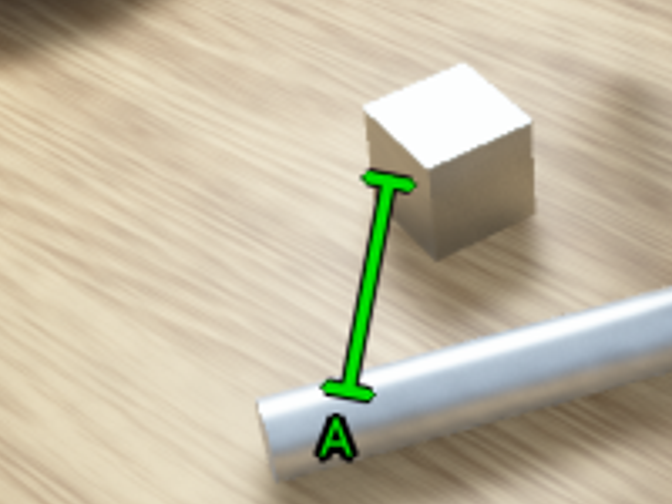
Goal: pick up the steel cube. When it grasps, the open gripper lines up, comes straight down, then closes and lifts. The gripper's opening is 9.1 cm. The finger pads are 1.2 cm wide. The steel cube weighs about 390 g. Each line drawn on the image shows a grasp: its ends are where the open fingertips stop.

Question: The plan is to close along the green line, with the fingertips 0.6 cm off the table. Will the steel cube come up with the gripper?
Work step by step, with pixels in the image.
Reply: Open fingertips: [348, 391] and [388, 181]
Way in: a finger hits the steel cube at [375, 101].
Answer: No
